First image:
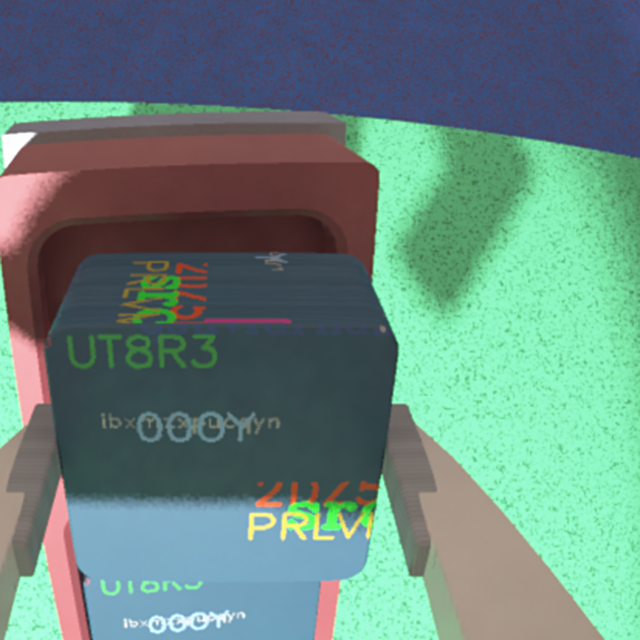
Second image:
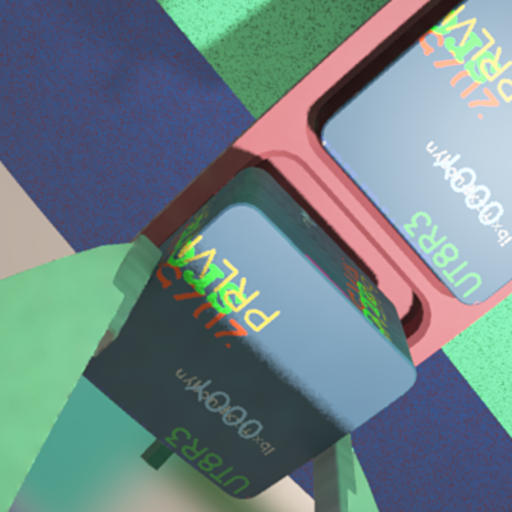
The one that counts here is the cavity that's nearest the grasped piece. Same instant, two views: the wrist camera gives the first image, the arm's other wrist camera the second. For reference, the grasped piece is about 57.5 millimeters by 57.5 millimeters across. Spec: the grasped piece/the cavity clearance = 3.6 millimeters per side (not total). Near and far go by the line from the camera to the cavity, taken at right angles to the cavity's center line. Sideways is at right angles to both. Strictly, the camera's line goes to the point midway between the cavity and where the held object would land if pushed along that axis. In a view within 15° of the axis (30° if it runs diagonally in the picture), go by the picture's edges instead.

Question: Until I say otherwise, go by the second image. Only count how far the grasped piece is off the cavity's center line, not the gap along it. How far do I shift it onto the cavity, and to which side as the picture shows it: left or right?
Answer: 5.1 mm to the right
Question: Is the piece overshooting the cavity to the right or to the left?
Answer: left
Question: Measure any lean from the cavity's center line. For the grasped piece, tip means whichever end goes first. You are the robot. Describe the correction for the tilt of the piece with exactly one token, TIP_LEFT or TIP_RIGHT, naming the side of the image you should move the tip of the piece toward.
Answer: TIP_RIGHT
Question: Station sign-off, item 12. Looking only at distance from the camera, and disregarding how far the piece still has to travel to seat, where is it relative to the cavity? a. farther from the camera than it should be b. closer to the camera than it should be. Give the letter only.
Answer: b
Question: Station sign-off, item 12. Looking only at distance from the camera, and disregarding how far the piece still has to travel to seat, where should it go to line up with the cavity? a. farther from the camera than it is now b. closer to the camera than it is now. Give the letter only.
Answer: a
